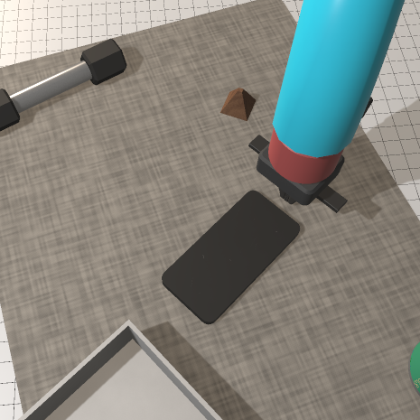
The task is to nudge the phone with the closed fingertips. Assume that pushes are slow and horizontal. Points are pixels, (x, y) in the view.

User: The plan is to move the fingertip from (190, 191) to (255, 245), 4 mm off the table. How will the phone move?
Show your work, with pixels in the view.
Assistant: In the view, it goes mostly right.
The center of mass is at (232, 253).
The push's line passes above the center of mass.
Pushing right, above the center of mass, turns it clockwise.
Answer: It slides, and turns clockwise by about 35° (seen from above).
